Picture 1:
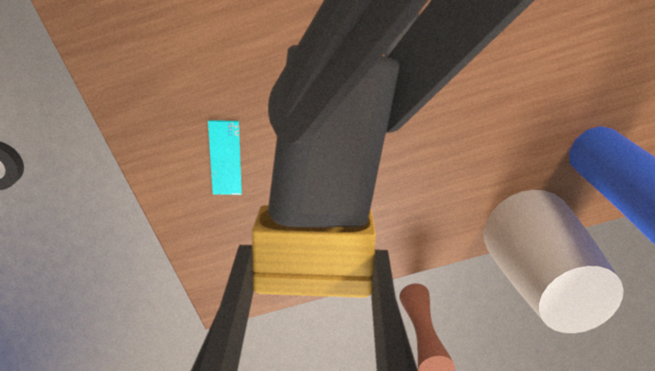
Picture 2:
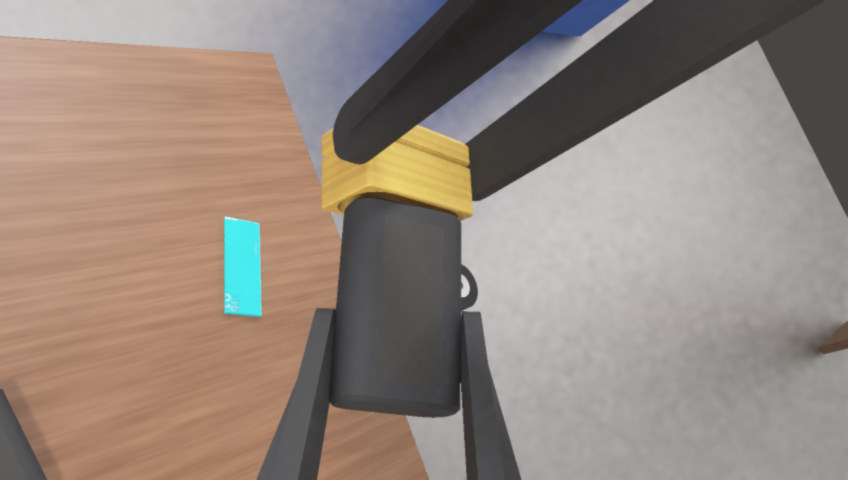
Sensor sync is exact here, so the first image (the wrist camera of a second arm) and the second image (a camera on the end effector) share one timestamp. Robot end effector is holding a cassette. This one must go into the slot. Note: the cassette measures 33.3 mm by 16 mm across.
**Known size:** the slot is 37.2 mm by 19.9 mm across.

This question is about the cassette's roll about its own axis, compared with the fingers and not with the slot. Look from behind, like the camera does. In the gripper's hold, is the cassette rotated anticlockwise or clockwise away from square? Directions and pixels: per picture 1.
It's rotated clockwise by 24 degrees.
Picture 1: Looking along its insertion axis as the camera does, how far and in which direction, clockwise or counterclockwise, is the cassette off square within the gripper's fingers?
It's 24° clockwise off square in the fingers.
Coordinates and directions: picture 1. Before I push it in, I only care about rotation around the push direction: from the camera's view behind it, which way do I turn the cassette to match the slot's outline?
Clockwise
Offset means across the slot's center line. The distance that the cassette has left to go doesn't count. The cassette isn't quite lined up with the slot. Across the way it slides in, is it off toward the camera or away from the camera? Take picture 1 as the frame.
toward
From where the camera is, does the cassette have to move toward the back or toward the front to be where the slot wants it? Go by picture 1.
back
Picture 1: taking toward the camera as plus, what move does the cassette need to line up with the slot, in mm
-3.1 mm
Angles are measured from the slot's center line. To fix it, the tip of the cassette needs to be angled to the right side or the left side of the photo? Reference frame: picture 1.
It needs to be angled to the right side.
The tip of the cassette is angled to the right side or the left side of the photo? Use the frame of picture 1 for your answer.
It is angled to the left side.
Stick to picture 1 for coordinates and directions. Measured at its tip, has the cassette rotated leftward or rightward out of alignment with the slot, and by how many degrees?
Leftward, 7°
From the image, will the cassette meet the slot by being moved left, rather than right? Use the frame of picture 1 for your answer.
Yes
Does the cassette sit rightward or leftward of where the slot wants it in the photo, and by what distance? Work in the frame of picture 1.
Rightward, 1.1 mm
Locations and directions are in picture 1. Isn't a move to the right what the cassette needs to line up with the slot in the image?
No
